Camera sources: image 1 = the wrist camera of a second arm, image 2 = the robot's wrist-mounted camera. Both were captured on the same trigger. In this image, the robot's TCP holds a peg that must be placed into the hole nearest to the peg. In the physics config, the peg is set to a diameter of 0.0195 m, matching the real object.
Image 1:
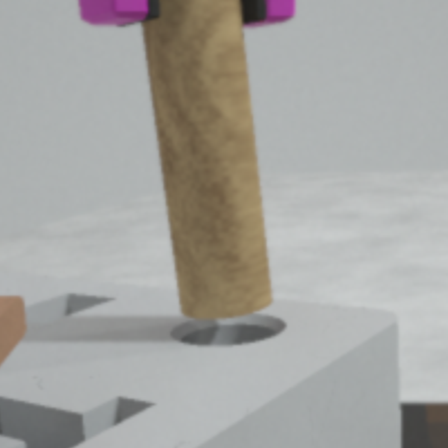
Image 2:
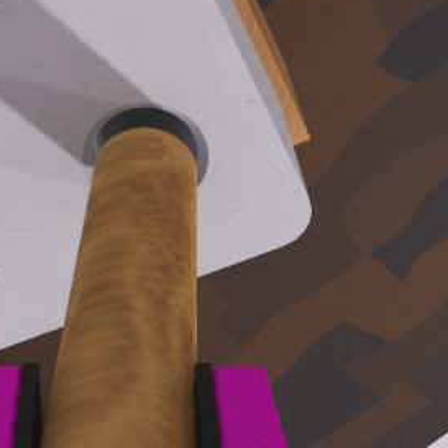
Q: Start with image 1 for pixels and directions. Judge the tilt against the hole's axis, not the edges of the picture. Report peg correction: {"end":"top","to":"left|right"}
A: {"end":"top","to":"right"}

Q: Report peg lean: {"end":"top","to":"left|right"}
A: {"end":"top","to":"left"}

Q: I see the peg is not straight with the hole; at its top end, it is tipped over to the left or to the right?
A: It is tipped to the left.

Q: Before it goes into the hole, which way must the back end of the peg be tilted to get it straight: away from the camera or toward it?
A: The back end must be tilted 2° away from the camera.

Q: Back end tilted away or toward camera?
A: toward
